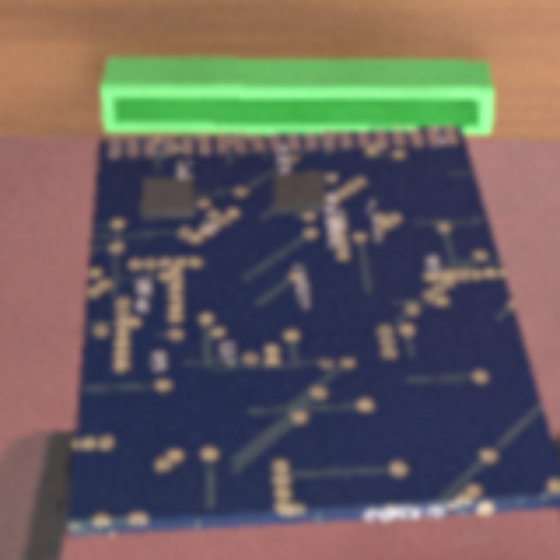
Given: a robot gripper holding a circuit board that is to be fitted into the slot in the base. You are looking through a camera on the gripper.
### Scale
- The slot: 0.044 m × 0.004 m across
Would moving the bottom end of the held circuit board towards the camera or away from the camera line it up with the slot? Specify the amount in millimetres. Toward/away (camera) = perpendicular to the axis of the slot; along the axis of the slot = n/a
1.4 mm away
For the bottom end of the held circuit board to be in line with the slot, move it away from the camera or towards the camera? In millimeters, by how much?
1.4 mm away
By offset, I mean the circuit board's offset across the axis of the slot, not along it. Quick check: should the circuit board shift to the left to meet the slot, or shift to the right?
It should shift to the right.
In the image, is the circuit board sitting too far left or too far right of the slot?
Left
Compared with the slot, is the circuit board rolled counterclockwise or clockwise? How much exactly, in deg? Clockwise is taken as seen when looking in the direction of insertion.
0°
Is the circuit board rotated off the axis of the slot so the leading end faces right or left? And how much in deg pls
5° left
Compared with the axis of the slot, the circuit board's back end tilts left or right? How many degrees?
5° right
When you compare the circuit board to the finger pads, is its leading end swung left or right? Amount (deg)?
5° left
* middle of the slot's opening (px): (297, 111)
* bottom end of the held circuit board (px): (281, 136)
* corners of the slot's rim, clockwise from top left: (112, 96), (482, 98), (480, 127), (113, 124)
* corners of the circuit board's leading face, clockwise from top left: (99, 137), (460, 124), (459, 135), (100, 149)
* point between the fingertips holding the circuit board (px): (315, 446)
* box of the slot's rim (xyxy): [112, 96, 482, 127]
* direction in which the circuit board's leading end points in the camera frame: [-0.09, -0.48, 0.87]
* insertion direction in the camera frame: [-0.01, -0.48, 0.88]
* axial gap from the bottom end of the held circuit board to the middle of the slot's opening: 7.8 mm
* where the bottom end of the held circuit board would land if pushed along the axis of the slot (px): (283, 101)
